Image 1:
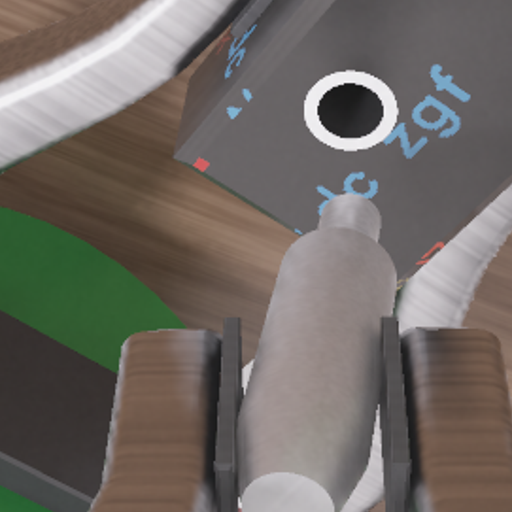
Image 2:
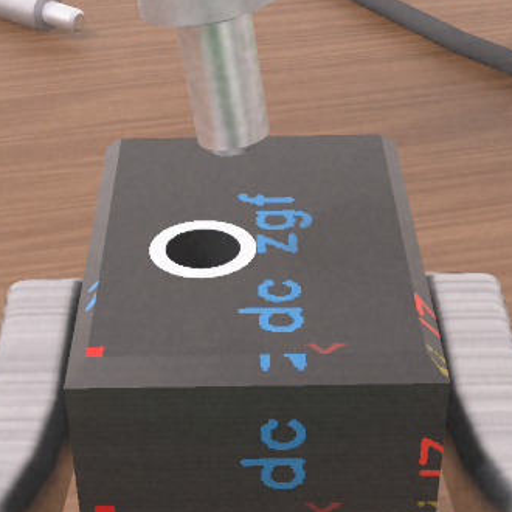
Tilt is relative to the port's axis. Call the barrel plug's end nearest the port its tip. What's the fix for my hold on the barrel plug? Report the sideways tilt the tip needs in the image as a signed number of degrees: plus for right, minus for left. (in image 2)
-8°
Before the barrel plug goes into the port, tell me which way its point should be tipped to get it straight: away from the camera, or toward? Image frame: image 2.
Away
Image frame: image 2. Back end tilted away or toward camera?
away
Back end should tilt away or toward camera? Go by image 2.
toward
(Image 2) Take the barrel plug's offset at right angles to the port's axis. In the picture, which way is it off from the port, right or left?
right
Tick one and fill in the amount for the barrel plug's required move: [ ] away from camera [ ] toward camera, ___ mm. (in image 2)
Away from camera, 3 mm
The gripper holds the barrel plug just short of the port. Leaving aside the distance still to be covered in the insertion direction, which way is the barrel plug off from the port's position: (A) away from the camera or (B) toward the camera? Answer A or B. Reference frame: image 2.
B
